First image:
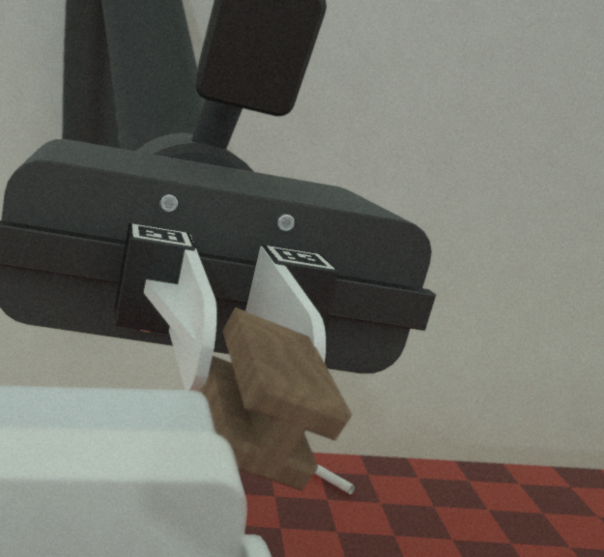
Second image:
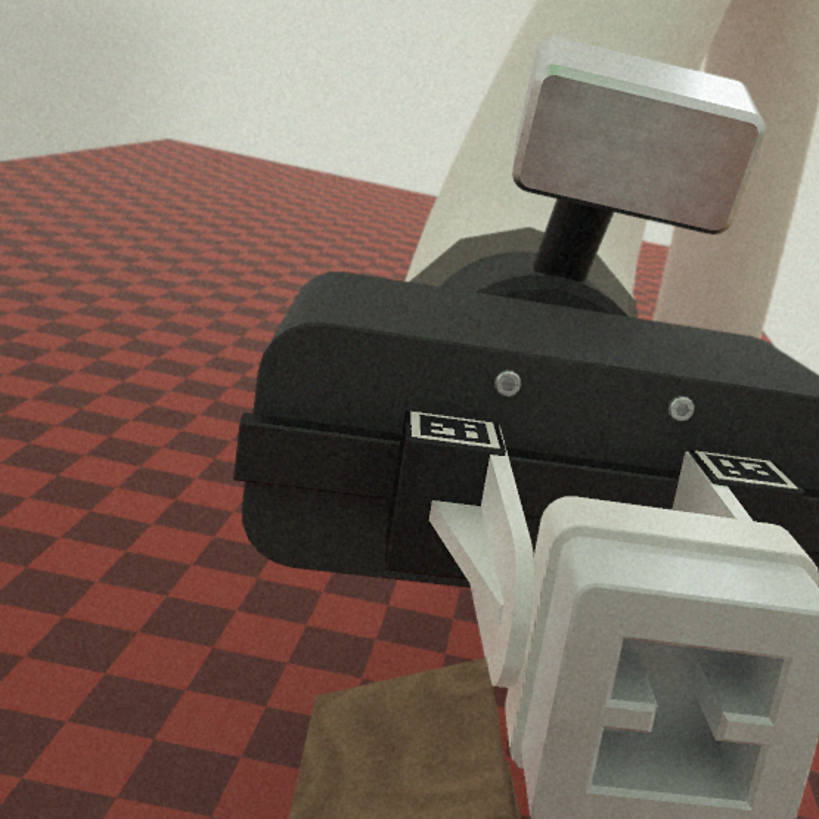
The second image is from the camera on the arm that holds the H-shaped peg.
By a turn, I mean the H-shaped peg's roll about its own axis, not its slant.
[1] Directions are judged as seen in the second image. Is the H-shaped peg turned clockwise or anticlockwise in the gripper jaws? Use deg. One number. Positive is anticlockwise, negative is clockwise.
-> 13.6
